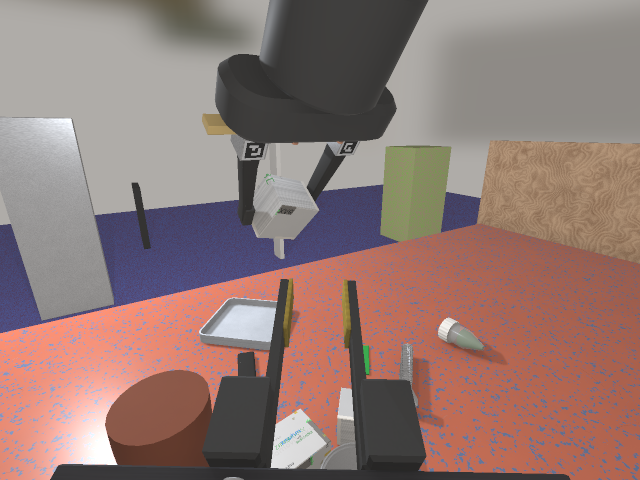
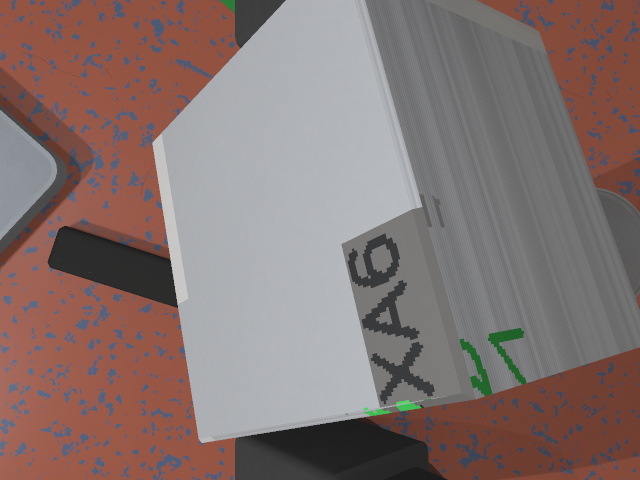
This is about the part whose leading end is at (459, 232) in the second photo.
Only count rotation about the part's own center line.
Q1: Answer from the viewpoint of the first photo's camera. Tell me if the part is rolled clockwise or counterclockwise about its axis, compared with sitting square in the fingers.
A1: clockwise
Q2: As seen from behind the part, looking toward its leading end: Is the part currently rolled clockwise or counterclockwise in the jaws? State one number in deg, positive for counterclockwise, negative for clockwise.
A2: 19
